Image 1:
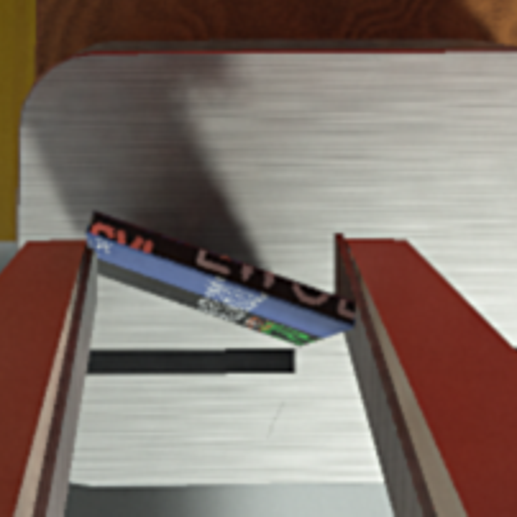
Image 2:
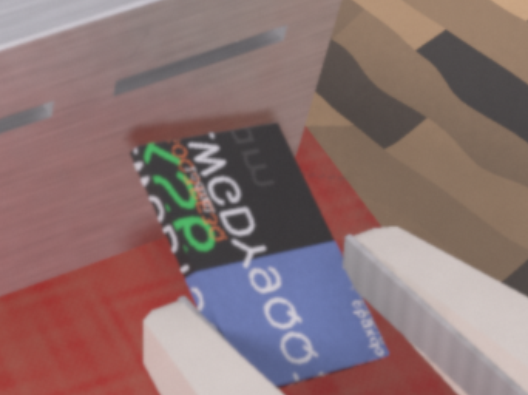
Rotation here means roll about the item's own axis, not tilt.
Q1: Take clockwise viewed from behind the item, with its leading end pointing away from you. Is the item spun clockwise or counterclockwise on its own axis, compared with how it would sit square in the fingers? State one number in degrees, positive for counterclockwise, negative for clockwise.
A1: -18.5
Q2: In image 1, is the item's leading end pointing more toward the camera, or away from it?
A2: Away
